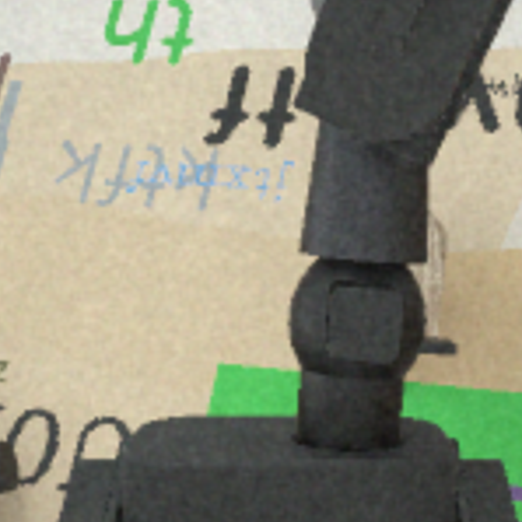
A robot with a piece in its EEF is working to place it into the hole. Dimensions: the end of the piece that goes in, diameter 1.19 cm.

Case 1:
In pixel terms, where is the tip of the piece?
(346, 439)

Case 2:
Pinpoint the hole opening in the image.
(352, 437)

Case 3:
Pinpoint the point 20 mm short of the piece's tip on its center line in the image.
(362, 264)

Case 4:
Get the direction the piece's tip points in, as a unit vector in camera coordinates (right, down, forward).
[-0.08, 0.98, 0.19]

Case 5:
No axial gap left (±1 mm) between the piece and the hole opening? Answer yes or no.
yes

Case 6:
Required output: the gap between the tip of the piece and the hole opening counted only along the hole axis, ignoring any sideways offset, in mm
0.6

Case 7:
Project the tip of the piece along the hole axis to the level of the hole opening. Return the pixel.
(346, 444)

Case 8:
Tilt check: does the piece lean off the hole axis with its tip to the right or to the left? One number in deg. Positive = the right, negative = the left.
-4.5

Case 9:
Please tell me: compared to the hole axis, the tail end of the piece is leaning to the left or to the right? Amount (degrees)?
4.5° right

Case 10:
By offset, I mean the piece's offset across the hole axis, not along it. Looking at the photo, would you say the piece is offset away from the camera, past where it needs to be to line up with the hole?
No

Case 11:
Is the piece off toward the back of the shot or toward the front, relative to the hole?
Toward the front
